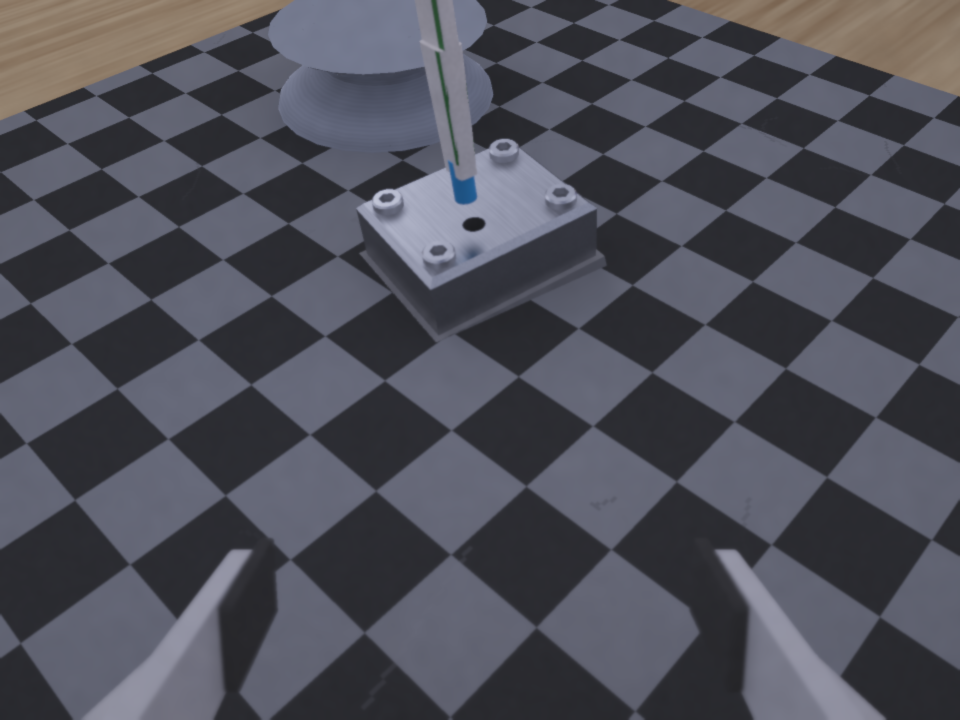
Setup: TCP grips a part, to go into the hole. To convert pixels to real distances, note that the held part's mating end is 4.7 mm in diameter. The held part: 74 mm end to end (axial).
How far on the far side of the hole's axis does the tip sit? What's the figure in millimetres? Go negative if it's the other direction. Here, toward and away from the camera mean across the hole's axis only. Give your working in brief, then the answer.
Tip at (466, 199), hole at (473, 224)
Gap along the axis ≈ 6.9 mm
Pushed straight in, it lands at (469, 225)
Its miss has a component of 0.9 px to the near side
Scale that way ≈ 3.02 px/mm
Offset = 0.9 / 3.02 = 0.3 mm
Final answer: -0.3
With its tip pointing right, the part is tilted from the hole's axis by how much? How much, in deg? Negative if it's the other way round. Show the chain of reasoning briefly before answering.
Tip at (466, 199)
30 mm back along its center line: (442, 53)
If it were straight, that would be at (449, 61)
The difference has a component of 7.0 px left
At about 5.61 px/mm, that's 7.0 / 5.61 = 1.2 mm
Its rear end leans asin(1.2 / 30) = 2° that way, so its tip points right
Final answer: 2
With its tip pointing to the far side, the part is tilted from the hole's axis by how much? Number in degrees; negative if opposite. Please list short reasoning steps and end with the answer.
Tip at (466, 199)
30 mm back along its center line: (442, 53)
If it were straight, that would be at (449, 61)
The difference has a component of 10.5 px to the far side
At about 2.78 px/mm, that's 10.5 / 2.78 = 3.8 mm
Its rear end leans asin(3.8 / 30) = 7° that way, so its tip points to the near side
Final answer: -7
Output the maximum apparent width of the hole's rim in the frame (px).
24 px
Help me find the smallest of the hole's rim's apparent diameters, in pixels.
15 px
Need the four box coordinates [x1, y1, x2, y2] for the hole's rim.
[462, 216, 485, 231]
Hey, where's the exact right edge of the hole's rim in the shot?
(485, 222)
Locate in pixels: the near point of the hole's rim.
(474, 231)
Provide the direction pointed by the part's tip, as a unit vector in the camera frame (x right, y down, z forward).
[0.13, 0.75, 0.65]
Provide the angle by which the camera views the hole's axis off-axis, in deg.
51 degrees
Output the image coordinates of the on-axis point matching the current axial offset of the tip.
(470, 197)
